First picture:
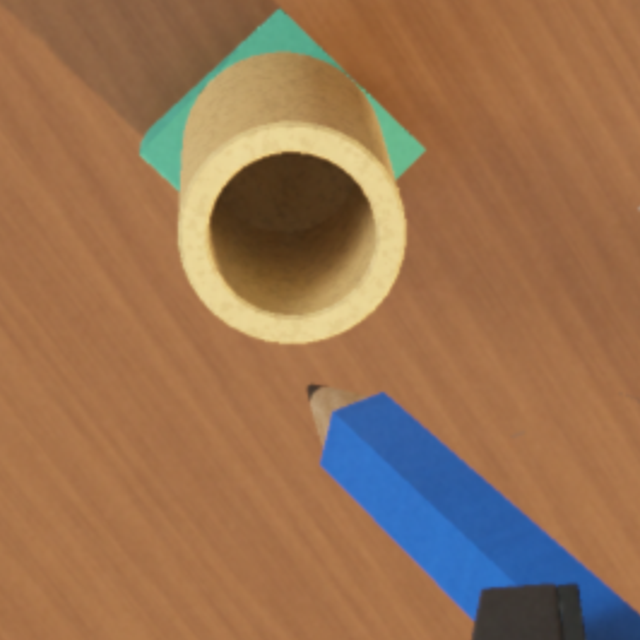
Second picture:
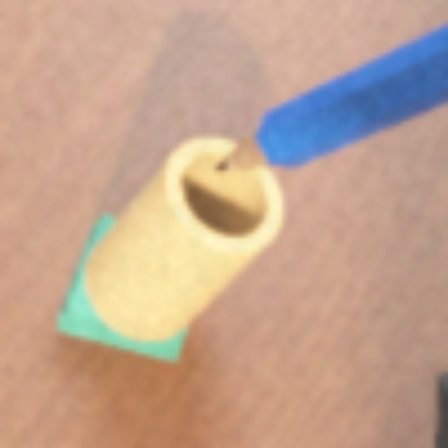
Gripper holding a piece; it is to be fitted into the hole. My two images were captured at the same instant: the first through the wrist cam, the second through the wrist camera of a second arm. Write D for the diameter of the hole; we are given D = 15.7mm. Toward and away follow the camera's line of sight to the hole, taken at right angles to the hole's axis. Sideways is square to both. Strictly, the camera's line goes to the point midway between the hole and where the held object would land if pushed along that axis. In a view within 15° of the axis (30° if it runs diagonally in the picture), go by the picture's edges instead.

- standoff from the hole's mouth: 14.2 mm
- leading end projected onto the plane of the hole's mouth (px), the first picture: [306, 341]
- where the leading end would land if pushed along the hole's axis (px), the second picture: [177, 213]
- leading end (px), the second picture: [217, 168]

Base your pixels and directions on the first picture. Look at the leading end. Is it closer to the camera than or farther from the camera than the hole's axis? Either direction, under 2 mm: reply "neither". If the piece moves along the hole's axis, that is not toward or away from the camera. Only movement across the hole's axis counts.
farther
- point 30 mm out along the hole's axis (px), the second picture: [316, 95]
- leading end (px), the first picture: [311, 388]

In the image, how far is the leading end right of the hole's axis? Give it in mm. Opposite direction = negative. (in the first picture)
0.2
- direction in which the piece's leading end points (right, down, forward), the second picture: [-0.48, 0.16, 0.86]
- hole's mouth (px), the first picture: [292, 235]
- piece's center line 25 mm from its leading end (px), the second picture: [316, 123]
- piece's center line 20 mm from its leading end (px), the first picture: [384, 457]
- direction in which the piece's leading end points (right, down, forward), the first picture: [-0.36, -0.34, 0.87]

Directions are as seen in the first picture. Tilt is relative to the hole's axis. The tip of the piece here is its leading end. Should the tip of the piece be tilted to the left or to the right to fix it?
The tip should be tilted to the right.

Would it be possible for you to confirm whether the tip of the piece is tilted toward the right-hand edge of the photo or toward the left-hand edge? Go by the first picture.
It is tilted toward the left-hand edge.
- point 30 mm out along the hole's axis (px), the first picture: [303, 330]
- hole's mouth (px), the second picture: [226, 193]
